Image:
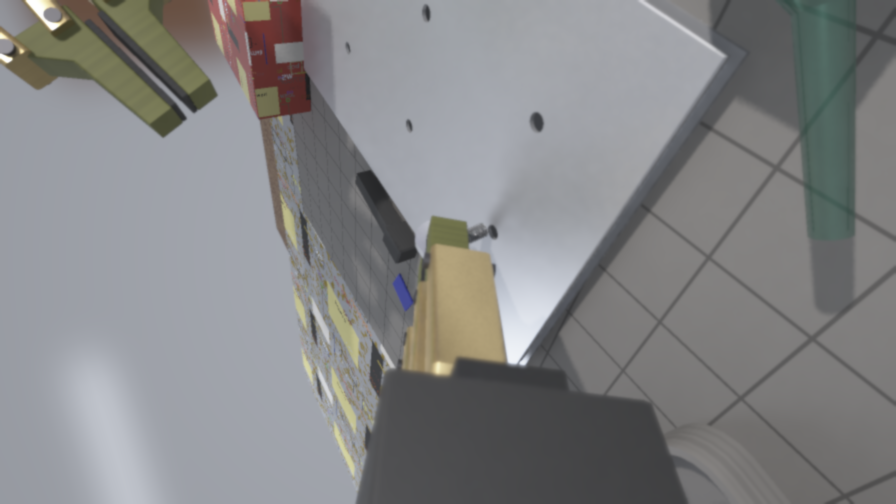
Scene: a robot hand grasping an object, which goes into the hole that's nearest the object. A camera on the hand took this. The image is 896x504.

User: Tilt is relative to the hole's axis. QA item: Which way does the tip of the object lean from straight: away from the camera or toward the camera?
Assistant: The tip leans 5° toward the camera.
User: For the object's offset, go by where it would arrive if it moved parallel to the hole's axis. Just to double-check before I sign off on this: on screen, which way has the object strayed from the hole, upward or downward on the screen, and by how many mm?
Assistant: Upward, 2.1 mm
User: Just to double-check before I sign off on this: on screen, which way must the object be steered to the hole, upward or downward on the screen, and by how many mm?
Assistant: Downward, 2.1 mm
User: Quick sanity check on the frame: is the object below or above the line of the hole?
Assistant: Above
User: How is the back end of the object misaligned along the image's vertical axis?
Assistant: Tilted down
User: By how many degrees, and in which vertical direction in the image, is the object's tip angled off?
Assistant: 4° up
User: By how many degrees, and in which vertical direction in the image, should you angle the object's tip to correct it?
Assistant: 4° down
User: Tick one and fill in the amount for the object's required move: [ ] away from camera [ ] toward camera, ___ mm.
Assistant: Toward camera, 1.6 mm
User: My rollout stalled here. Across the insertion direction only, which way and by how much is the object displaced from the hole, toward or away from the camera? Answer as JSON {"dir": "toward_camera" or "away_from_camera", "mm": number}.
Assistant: {"dir": "away_from_camera", "mm": 1.6}
